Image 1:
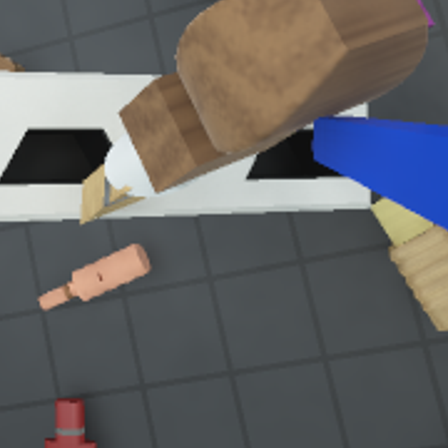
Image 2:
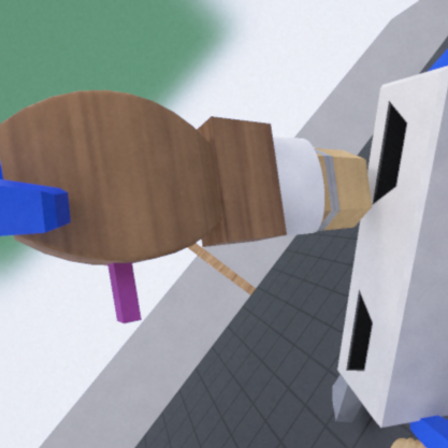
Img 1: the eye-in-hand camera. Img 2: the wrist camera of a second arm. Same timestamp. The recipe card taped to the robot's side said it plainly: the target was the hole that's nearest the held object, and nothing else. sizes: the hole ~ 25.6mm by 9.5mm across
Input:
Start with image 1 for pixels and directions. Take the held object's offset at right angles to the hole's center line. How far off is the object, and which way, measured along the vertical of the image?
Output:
6.0 mm toward the bottom
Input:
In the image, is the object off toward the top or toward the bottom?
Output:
Bottom
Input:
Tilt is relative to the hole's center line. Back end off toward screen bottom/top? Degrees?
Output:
Toward screen top, 19°
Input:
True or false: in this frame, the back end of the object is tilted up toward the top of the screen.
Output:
True
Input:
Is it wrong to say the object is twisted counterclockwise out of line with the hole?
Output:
No
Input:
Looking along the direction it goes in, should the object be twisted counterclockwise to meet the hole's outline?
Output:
No.
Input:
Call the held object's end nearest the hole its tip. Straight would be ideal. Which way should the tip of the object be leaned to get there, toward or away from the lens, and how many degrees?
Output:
Away from the lens, 3°
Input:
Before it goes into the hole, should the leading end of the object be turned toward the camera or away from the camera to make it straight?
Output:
away
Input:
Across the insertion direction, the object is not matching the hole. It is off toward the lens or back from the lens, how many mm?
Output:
Back from the lens, 9.1 mm.
